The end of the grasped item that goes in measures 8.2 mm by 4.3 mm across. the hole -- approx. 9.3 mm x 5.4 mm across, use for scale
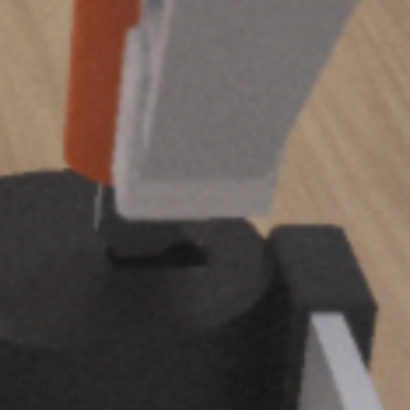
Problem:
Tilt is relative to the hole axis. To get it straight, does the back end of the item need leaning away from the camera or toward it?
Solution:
Away from the camera
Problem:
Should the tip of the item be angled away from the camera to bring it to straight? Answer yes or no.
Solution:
no
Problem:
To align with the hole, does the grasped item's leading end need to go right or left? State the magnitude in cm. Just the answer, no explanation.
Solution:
0.22 cm right
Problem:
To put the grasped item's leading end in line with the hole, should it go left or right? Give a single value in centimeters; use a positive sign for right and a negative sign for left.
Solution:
0.22
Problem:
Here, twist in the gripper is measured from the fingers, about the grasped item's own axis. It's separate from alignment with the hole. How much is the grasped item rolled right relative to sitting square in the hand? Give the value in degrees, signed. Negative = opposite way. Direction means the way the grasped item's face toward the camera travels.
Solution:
-3
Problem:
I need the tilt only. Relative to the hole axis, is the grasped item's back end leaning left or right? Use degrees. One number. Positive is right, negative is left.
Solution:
4
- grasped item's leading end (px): (135, 247)
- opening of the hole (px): (158, 252)
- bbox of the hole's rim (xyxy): [107, 239, 210, 266]
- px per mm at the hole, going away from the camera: 4.6
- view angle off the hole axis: 63°
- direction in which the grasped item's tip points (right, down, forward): [-0.03, 0.67, 0.74]
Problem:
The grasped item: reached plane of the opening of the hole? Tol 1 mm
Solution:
yes
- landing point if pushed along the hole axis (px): (135, 253)
